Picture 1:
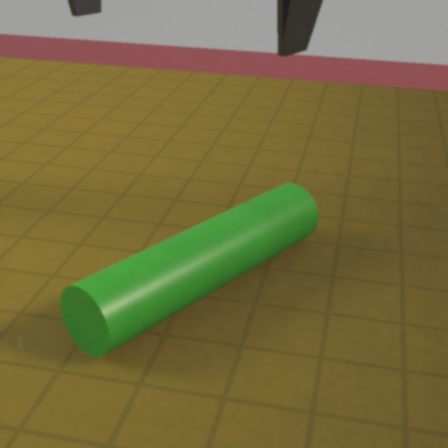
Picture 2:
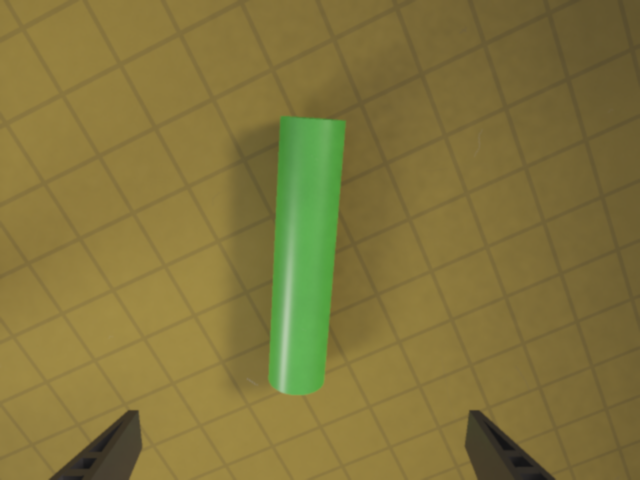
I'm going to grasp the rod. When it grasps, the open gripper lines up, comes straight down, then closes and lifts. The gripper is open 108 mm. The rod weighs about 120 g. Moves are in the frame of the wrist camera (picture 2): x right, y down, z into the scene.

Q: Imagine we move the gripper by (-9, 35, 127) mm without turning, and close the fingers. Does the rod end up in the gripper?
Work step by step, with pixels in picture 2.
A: Open fingertips: (207, 400) and (384, 400)
Their height above the table: 20 mm
Way in: clear.
Between the pads: nothing. They close 5 mm to the side of it.
Answer: No.

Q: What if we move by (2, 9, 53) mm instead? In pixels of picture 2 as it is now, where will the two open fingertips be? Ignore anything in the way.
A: (192, 399) and (434, 399)

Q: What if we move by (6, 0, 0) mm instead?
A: (159, 429) and (485, 429)
